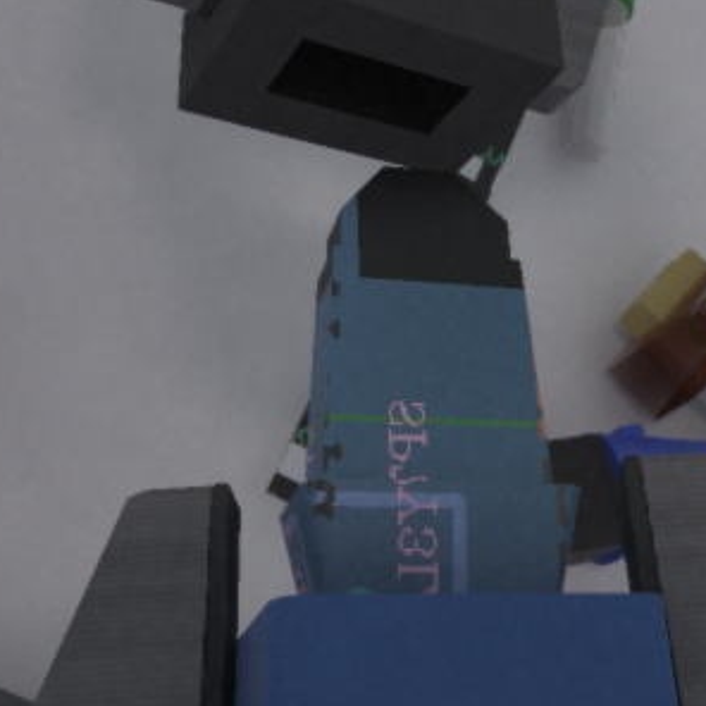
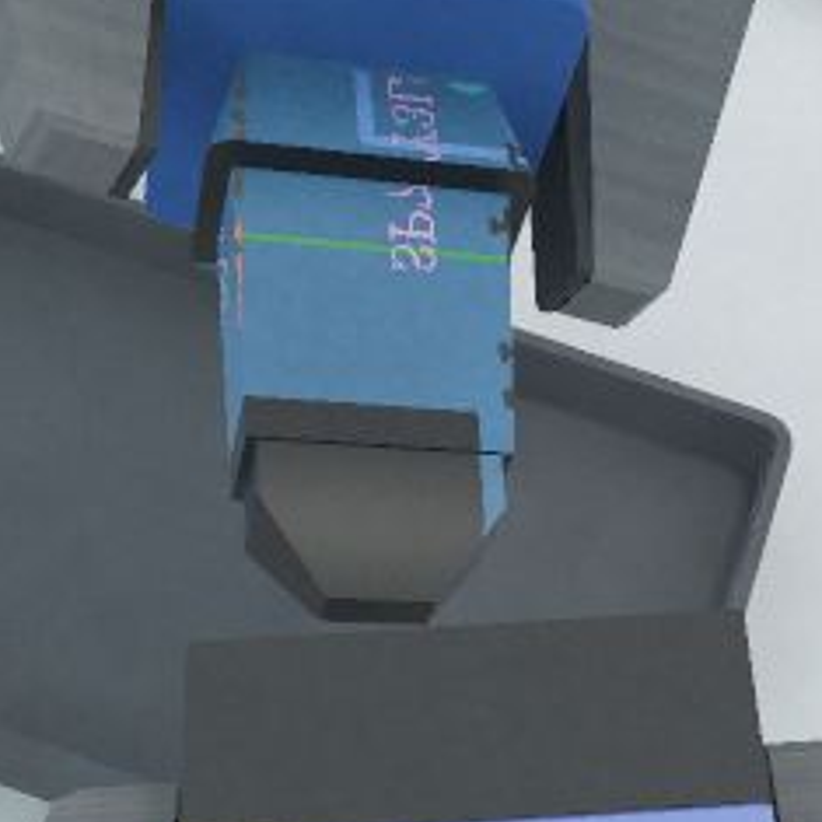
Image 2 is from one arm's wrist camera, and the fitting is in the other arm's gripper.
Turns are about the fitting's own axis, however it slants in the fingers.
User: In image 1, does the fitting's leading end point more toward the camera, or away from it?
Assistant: away
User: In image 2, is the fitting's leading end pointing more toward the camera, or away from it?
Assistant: toward
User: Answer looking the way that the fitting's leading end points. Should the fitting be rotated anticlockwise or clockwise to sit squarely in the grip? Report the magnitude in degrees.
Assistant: 15.8° anticlockwise
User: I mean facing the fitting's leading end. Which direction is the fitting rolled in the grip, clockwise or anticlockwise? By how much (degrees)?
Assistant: 15.8° anticlockwise
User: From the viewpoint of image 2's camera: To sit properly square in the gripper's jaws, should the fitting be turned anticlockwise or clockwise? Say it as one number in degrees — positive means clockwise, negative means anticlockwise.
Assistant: 15.8
